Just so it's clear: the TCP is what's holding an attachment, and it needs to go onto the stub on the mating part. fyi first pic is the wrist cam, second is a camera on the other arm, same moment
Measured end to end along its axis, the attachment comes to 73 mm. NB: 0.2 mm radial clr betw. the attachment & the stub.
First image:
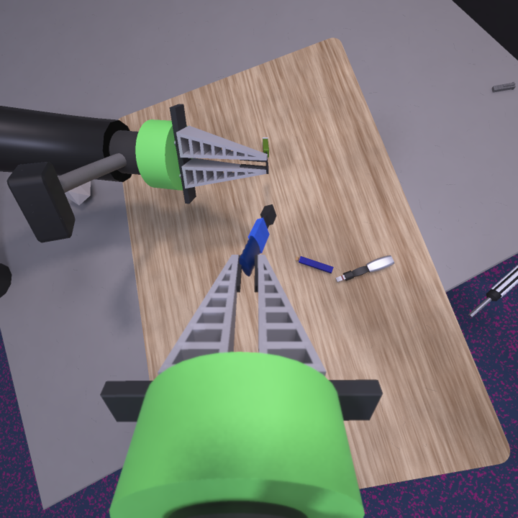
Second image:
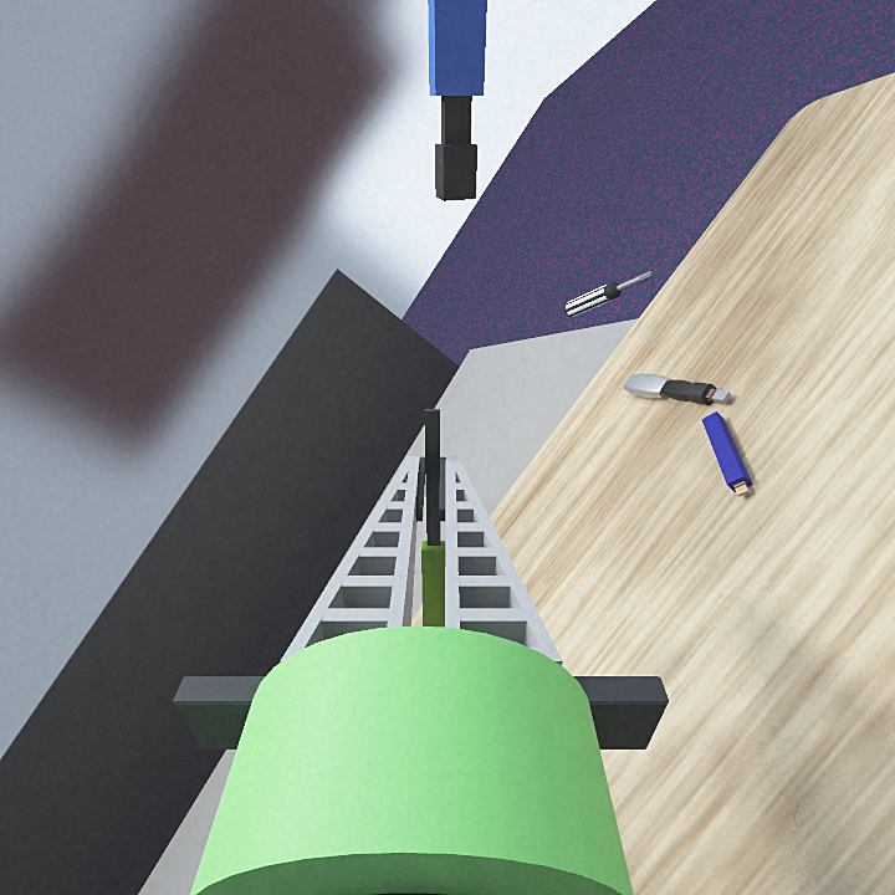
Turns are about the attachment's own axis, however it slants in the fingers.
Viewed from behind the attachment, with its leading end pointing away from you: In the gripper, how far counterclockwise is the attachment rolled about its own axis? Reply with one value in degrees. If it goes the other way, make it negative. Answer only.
21
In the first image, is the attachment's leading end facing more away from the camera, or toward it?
Away
